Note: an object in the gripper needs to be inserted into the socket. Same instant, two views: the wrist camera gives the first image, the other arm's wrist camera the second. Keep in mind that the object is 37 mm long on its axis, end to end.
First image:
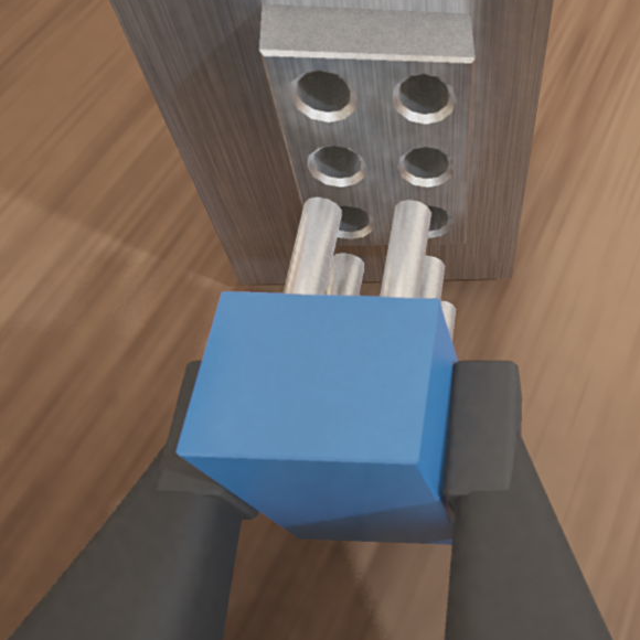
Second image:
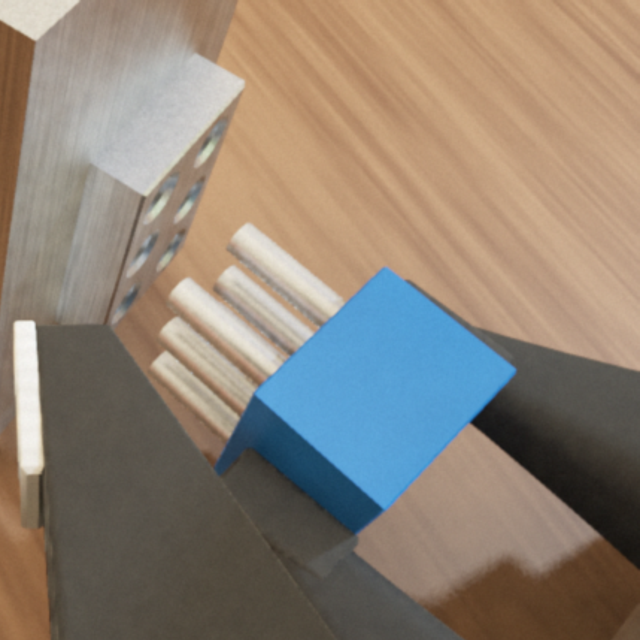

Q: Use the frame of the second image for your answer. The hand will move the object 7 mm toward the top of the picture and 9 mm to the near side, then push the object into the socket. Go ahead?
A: Not yet. Tilt the object's tail end 8 degrees toward the top of the picture and 5 degrees to the far side, pivoting on its leading end. Twist it 9 degrees clockwise, as seen from its tail end. Then make that move, and push it straight in.
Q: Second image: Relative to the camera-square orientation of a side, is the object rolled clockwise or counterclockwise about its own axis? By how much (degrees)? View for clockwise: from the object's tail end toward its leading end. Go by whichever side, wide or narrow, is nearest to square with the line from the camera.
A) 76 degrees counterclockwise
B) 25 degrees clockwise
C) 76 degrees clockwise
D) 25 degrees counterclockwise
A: B
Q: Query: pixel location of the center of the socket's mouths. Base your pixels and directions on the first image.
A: x=382, y=167
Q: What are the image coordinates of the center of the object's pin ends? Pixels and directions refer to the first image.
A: x=388, y=264
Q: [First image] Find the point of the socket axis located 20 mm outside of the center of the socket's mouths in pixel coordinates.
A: x=386, y=289
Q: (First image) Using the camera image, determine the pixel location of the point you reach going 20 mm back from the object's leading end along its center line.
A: x=367, y=385
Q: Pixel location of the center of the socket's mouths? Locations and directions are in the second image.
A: x=167, y=226
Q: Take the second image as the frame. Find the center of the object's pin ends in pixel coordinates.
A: x=195, y=303
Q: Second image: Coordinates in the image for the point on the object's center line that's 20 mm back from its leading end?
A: x=302, y=396
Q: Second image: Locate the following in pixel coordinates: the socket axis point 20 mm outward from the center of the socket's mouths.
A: x=292, y=304
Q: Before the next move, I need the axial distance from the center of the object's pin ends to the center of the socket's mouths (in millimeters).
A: 8
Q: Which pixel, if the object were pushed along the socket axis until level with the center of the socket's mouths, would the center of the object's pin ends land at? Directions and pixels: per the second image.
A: x=149, y=273
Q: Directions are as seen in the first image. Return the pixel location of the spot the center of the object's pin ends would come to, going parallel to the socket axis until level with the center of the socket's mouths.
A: x=386, y=220
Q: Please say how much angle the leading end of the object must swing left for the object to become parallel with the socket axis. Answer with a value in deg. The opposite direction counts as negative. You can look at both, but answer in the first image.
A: 10
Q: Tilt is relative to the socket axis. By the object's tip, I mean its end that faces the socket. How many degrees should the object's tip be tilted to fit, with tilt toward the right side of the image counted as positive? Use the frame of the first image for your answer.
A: -10°
